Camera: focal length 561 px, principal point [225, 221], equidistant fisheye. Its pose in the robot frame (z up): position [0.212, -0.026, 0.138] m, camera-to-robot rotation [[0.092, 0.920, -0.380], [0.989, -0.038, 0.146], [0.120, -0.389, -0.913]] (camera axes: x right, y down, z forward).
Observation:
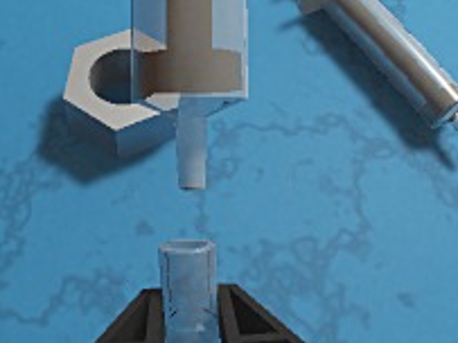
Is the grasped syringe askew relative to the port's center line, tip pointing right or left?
left
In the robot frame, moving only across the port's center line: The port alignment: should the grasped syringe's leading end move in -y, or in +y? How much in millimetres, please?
1.3 mm -y
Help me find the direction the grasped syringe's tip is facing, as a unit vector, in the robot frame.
[0.85, 0.00, -0.53]
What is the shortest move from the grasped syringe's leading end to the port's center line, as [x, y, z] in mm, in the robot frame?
[-1.3, -1.3, -2.0]
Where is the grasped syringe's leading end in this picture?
[191, 188]
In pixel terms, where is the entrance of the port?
[186, 244]
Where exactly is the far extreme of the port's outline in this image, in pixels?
[186, 240]
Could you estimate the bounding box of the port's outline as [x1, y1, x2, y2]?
[165, 240, 207, 249]
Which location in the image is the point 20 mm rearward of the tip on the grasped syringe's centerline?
[189, 71]
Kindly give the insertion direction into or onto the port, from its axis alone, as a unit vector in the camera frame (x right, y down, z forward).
[0.04, 0.98, 0.19]
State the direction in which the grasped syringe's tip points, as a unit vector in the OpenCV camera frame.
[0.02, 0.99, 0.16]
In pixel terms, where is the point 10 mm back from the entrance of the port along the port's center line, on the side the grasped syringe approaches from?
[183, 189]
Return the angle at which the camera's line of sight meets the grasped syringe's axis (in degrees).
84
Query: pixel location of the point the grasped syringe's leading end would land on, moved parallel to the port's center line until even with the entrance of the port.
[195, 247]
